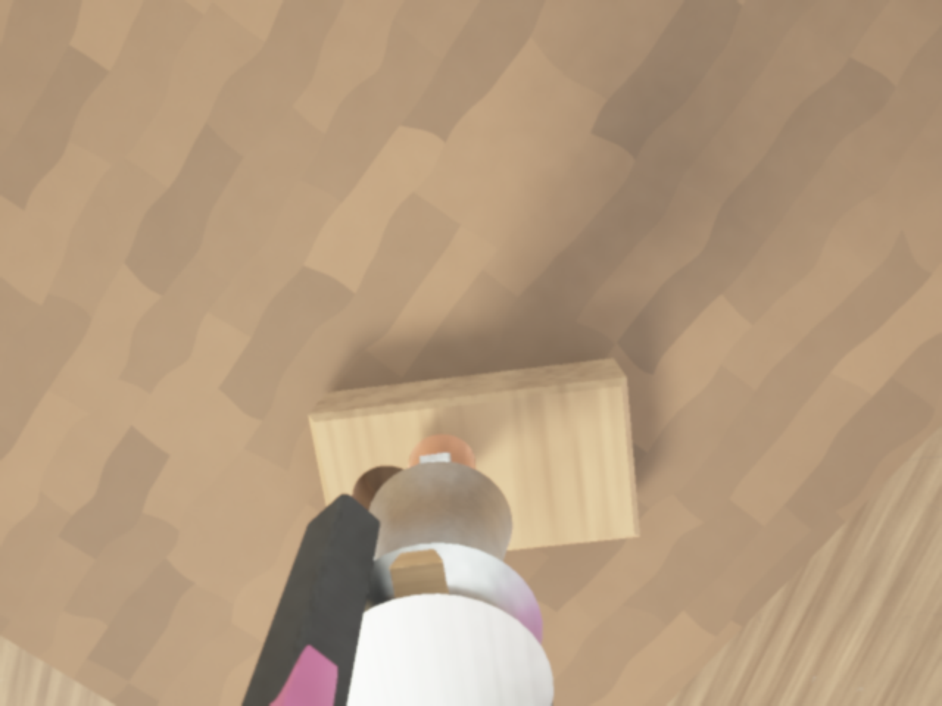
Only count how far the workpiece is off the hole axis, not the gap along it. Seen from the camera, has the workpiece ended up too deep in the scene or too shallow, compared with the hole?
Too shallow
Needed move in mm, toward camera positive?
-13.5 mm
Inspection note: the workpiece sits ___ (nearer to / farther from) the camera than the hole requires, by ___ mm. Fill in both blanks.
Nearer to, 13.5 mm
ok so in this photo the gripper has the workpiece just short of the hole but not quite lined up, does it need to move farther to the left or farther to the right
farther to the left
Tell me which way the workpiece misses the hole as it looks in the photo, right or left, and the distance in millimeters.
Right, 9.2 millimeters
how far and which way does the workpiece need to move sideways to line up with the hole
9.2 mm left
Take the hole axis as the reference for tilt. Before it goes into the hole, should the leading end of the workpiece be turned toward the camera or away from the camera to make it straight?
away
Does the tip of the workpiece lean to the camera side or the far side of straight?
It leans to the camera side, by 3°.
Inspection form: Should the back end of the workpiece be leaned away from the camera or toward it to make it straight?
The back end should be leaned 3° toward the camera.
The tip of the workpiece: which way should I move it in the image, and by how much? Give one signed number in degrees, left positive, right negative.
-4°
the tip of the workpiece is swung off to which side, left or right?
left
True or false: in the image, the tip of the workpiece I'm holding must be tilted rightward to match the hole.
True
